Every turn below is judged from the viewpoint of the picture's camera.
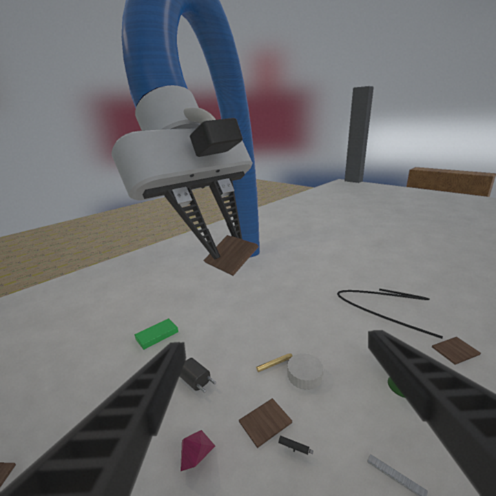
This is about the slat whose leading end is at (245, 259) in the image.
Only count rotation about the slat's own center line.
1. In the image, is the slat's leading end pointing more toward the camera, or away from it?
toward
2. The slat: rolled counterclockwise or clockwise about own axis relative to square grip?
counterclockwise
